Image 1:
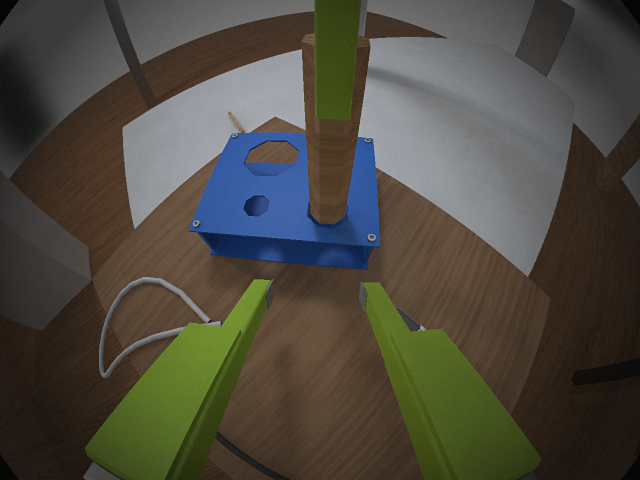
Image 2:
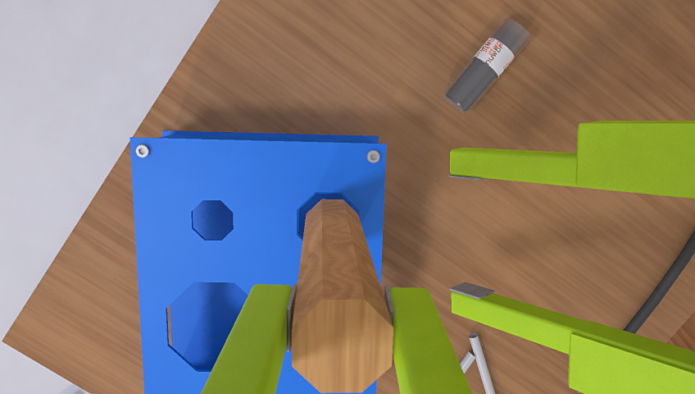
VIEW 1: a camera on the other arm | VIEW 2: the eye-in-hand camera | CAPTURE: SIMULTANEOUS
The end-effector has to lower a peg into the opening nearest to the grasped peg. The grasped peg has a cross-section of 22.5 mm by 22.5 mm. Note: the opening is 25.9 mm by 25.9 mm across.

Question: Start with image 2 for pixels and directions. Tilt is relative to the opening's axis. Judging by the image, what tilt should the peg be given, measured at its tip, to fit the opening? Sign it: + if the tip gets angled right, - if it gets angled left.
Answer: 2°
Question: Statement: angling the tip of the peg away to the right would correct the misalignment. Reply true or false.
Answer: true
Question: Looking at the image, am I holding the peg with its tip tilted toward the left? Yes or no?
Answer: Yes
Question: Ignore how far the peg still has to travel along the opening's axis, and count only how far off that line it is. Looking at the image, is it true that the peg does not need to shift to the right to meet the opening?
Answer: Yes
